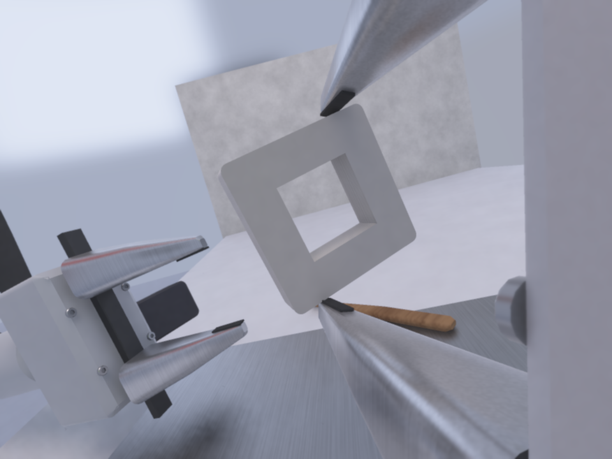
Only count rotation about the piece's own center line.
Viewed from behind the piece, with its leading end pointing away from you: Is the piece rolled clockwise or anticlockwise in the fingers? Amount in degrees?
Anticlockwise, 30 degrees
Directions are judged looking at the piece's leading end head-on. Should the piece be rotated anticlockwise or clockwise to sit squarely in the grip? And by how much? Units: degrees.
Anticlockwise, 30 degrees
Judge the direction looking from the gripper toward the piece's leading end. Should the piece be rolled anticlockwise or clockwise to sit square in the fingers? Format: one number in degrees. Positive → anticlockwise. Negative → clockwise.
-30
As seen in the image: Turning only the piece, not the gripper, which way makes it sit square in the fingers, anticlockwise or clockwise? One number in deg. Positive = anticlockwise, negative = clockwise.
-30
